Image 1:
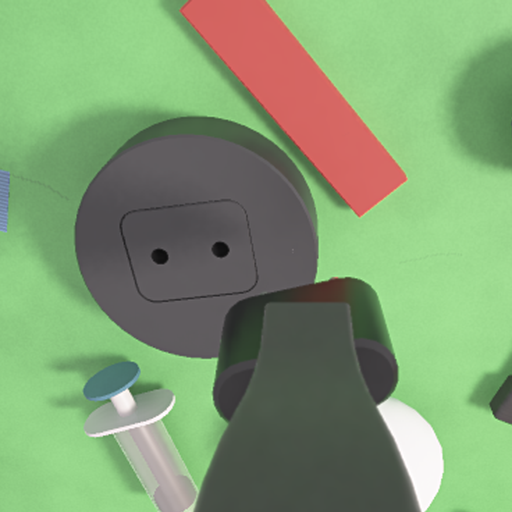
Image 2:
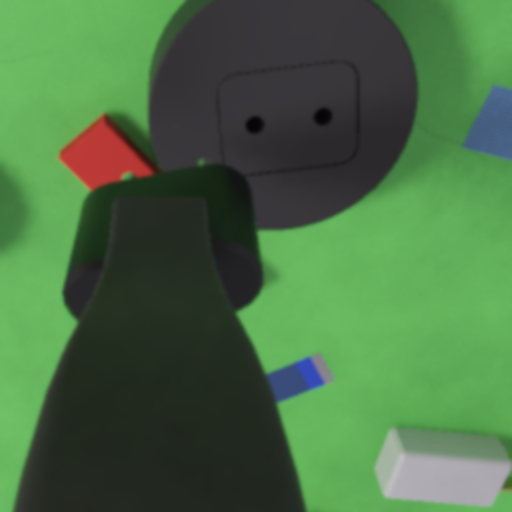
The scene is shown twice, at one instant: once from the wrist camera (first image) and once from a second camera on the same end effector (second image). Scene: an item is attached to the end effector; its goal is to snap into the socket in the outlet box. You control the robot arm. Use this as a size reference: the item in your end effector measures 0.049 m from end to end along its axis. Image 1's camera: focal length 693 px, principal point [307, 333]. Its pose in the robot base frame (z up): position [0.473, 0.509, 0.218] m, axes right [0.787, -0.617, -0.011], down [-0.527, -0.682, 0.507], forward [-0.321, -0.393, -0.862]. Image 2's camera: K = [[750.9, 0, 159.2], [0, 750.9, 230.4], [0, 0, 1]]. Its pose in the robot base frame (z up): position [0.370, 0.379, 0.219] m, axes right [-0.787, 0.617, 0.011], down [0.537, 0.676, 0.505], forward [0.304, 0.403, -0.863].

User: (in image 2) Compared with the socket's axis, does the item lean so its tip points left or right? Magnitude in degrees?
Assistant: 3° right

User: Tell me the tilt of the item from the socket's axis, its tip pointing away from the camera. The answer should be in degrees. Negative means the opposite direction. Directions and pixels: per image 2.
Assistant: -1

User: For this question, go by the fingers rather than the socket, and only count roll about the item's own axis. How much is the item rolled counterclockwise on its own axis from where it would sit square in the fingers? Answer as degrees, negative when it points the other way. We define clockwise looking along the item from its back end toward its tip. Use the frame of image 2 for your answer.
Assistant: 13

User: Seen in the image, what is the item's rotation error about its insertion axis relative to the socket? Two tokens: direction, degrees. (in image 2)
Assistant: anticlockwise 5

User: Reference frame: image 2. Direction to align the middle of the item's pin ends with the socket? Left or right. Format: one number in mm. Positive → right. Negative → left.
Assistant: 33.8

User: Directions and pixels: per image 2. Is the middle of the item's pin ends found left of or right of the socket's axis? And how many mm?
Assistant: 33.8 mm left
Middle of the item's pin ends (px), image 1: [300, 290]
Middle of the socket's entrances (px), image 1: [190, 253]
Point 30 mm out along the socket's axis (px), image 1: [172, 298]
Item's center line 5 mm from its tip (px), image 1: [300, 298]
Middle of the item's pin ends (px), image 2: [167, 172]
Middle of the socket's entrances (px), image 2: [288, 120]
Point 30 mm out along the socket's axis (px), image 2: [308, 167]
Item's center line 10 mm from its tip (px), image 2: [166, 192]
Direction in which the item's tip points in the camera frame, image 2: [0.03, -0.54, 0.84]
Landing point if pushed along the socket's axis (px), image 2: [165, 127]
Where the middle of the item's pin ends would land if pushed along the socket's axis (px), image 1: [302, 248]
